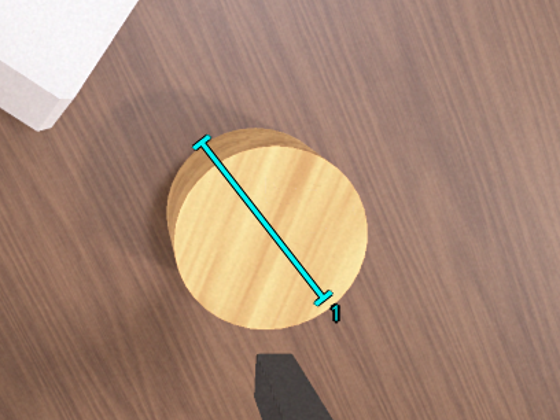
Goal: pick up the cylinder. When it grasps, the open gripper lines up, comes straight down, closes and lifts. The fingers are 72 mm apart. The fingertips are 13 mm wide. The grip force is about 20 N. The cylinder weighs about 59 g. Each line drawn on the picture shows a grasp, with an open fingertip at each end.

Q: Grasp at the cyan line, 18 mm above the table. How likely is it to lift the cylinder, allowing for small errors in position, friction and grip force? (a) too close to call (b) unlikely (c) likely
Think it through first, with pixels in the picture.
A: Open fingertips: (201, 142) and (323, 298)
Way in: clear.
The fingers overlap it by 13 mm from their tips.
Width at the pads: 62 mm
Once gripped, the pads press on it head-on.
Weight: about 59 g
Center of mass: (260, 225), 1 mm horizontally from the middle of where it's gripped
The pads can hold that.
Answer: c
